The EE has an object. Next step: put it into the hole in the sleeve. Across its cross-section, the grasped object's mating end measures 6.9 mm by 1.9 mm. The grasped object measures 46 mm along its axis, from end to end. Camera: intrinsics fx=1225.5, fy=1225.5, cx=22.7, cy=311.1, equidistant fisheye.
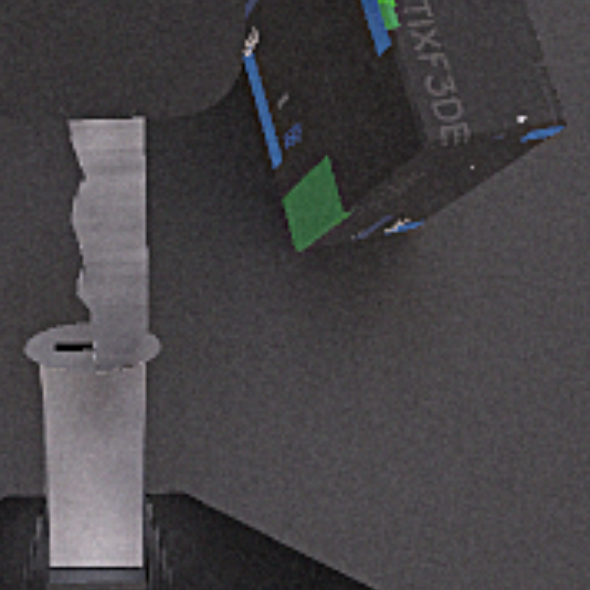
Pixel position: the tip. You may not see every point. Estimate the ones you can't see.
(108, 365)

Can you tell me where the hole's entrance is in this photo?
(92, 346)

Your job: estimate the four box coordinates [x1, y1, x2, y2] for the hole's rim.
[54, 341, 130, 351]

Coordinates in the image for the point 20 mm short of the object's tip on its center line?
(103, 141)

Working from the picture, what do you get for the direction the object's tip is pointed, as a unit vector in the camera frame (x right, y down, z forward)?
[0.04, 0.96, 0.26]

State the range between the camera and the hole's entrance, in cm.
11.7 cm

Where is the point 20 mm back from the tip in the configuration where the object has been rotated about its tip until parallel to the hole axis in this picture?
(103, 144)

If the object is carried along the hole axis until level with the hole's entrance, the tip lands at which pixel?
(108, 378)

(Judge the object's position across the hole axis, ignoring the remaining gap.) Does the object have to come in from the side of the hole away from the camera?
No

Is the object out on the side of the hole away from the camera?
No
